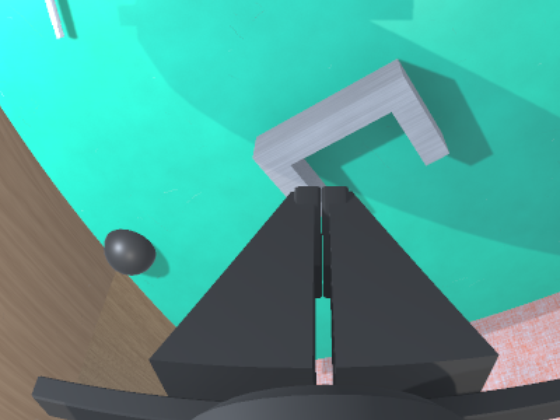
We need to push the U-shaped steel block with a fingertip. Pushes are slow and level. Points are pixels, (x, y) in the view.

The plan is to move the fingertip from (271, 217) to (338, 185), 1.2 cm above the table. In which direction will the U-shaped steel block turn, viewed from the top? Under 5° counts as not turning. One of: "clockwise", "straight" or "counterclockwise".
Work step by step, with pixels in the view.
In the view, it goes mostly right.
The center of mass is at (344, 136).
The push's line passes below the center of mass.
Pushing right, below the center of mass, turns it counterclockwise.
Answer: counterclockwise
